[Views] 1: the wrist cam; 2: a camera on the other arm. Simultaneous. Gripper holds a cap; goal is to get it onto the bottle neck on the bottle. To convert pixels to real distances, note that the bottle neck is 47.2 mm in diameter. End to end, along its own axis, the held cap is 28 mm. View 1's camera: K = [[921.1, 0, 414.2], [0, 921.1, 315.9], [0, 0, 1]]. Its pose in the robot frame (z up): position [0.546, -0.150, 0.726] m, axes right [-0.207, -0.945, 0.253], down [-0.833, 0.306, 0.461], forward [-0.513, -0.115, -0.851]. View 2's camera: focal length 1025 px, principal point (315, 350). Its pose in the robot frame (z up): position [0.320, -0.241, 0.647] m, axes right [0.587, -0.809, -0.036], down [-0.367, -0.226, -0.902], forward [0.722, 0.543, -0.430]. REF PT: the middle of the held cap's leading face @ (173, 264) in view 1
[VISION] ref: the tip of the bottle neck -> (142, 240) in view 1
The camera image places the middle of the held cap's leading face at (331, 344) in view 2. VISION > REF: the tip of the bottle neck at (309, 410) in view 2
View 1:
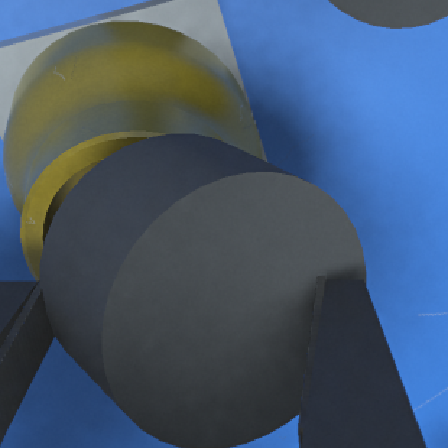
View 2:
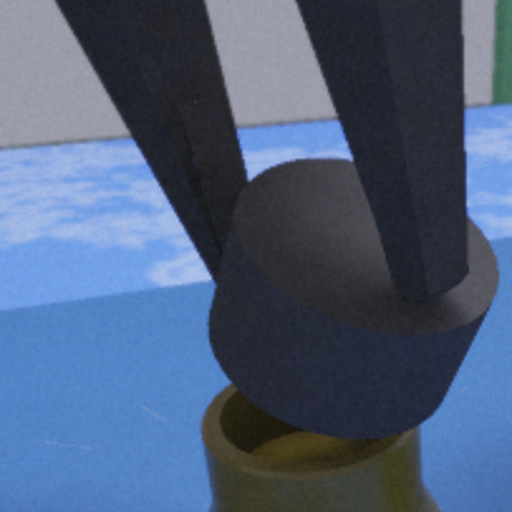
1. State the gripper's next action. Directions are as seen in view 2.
Swing the cap's back end 18 deg left and 16 deg away from the camera, pivoting on its leading end. Shift the cap 5.8 mm left and 2.6 mm away from the camera. Then slide it straight on.
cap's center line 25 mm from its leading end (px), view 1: (238, 311)
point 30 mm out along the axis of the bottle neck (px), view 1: (147, 316)
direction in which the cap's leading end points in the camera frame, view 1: [-0.63, -0.36, 0.69]
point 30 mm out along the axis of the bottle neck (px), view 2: (296, 284)
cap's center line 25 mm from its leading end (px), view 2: (365, 250)
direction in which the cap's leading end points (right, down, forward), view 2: [-0.25, 0.70, 0.67]
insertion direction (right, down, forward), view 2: [0.08, 0.87, 0.49]
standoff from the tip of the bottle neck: 17.0 mm
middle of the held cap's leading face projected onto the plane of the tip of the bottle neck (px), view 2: (337, 414)
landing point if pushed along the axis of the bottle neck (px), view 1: (169, 225)
